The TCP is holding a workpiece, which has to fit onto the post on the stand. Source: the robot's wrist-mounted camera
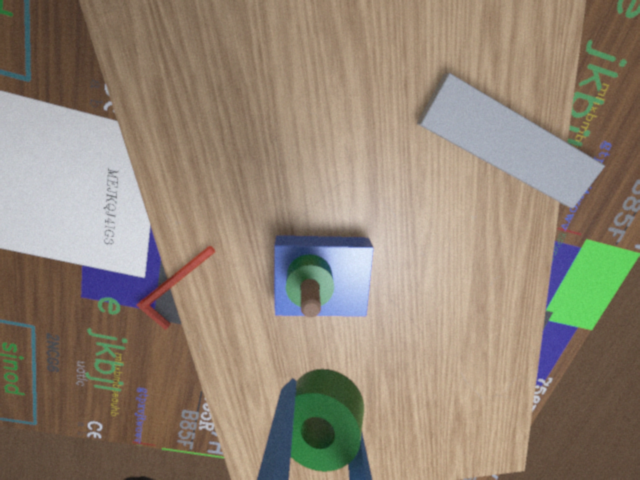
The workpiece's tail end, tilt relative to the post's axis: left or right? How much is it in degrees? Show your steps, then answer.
Leading end at (326, 403)
10 mm back along its center line: (322, 417)
If it were straight, that would be at (328, 422)
The difference has a component of 5.5 px left
At about 2.32 px/mm, that's 5.5 / 2.32 = 2.4 mm
Its tail end leans asin(2.4 / 10) = 14° that way, so its leading end points right
Final answer: 14° left

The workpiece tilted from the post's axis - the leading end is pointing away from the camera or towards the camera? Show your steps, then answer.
Leading end at (326, 403)
10 mm back along its center line: (322, 417)
If it were straight, that would be at (328, 422)
The difference has a component of 3.9 px towards the camera
At about 1.73 px/mm, that's 3.9 / 1.73 = 2.3 mm
Its tail end leans asin(2.3 / 10) = 13° that way, so its leading end points away from the camera
Final answer: away

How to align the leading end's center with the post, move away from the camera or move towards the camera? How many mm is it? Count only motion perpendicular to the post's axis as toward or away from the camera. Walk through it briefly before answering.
Leading end at (326, 403), post at (310, 310)
Gap along the axis ≈ 67.2 mm
Pushed straight on, it lands at (320, 319)
Its miss has a component of 10.3 px away from the camera
Scale that way ≈ 1.35 px/mm
Offset = 10.3 / 1.35 = 7.6 mm
Final answer: 7.6 mm towards

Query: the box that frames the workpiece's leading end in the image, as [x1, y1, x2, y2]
[290, 368, 364, 438]
